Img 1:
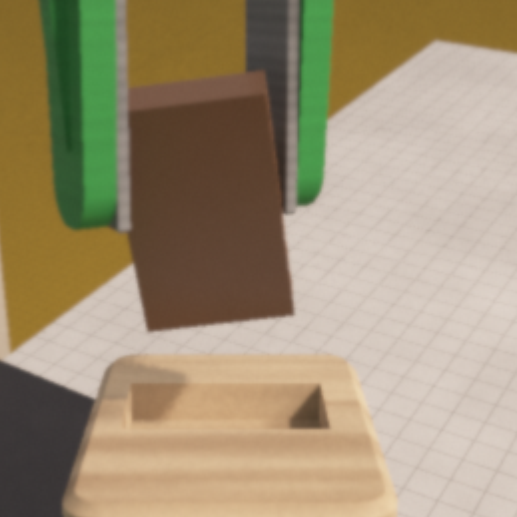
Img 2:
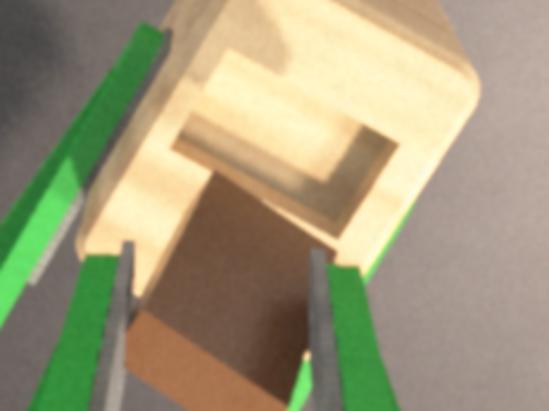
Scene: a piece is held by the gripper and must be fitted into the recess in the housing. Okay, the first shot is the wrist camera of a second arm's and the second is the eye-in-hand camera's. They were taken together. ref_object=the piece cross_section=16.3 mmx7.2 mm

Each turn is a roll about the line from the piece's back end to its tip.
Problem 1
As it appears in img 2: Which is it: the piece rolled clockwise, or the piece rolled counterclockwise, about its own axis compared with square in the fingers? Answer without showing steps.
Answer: Clockwise

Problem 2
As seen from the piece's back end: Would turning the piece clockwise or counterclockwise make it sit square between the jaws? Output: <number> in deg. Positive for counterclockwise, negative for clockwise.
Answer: 28

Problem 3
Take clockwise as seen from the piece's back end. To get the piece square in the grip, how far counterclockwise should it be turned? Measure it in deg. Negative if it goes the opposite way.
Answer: 28

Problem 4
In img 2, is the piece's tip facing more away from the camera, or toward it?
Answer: Away
